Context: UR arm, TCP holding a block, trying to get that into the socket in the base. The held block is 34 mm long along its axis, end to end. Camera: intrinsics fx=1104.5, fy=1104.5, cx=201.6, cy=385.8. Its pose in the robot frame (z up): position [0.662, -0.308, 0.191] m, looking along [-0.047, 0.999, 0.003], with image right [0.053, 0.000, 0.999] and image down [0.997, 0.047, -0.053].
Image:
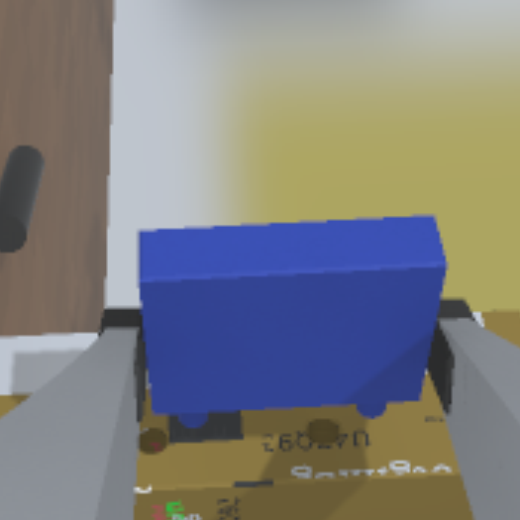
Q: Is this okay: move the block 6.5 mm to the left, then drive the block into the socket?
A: Yes. It's already straight, so go ahead.
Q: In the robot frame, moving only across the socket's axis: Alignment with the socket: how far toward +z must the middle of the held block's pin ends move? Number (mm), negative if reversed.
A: -6.4
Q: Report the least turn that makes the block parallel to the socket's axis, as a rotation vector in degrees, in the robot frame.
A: [0, 0, 0]
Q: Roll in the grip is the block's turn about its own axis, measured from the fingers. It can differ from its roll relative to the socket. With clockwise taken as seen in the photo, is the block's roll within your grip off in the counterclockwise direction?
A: Yes
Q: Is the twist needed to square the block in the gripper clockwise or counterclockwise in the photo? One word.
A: clockwise
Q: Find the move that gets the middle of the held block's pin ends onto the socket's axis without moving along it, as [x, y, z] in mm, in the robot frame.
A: [-0.7, 0.5, -6.4]
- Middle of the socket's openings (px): (237, 434)
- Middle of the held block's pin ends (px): (282, 413)
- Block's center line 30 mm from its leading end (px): (288, 267)
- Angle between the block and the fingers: 65°
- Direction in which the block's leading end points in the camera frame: [0.03, 0.62, 0.79]
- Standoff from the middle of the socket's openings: 5.8 mm
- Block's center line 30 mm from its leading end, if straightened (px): (288, 267)
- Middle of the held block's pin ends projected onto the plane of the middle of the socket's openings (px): (281, 436)
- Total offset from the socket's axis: 6.5 mm
